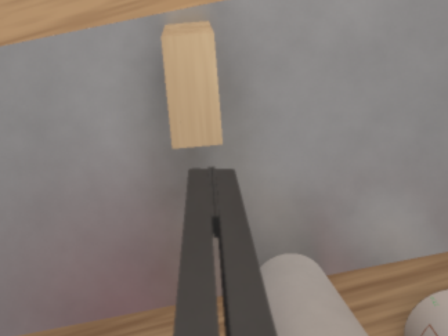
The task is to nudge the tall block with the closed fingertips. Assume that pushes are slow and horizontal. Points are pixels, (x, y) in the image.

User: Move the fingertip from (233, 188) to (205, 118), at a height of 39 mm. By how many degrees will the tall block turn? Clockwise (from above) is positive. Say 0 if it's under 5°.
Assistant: 0
